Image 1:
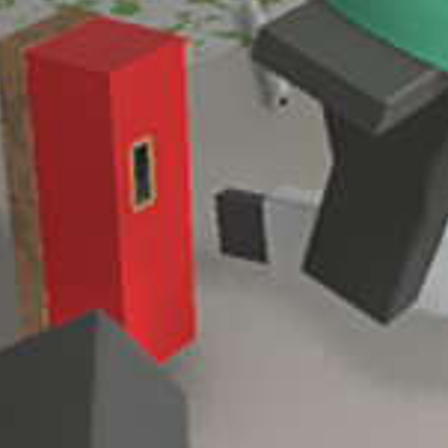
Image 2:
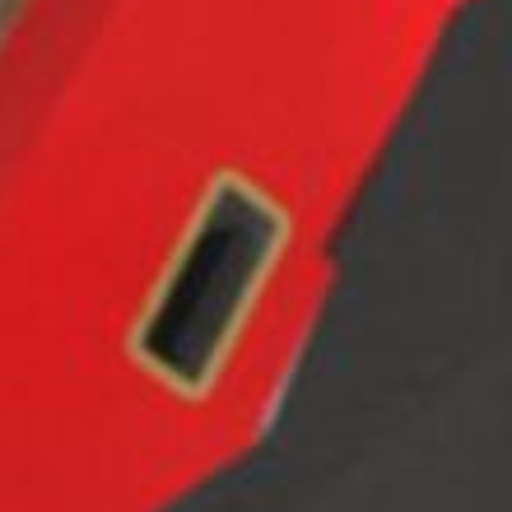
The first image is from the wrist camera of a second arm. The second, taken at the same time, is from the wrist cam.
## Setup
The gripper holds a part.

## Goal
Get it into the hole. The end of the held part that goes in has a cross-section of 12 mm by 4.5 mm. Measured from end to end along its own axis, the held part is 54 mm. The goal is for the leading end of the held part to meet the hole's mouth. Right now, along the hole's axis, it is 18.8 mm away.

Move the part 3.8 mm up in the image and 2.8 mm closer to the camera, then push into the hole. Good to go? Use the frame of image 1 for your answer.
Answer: No. Tilt the part's rear end 5° down in the image and 3° farther from the camera, pivoting on its tip. Then make that move, and slide it straight in.
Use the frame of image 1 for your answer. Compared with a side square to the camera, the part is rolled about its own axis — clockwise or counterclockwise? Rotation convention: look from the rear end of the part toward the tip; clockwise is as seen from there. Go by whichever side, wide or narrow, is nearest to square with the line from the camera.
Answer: counterclockwise
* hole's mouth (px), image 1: (141, 174)
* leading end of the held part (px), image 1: (223, 220)
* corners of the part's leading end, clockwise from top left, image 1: (213, 195), (227, 186), (233, 245), (219, 255)
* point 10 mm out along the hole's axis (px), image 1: (183, 187)
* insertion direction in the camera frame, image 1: [-0.81, -0.28, 0.52]
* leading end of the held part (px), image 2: (394, 186)
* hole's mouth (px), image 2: (210, 284)
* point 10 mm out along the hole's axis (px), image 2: (287, 271)
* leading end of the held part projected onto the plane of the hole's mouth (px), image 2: (239, 219)
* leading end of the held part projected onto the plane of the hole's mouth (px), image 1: (144, 195)
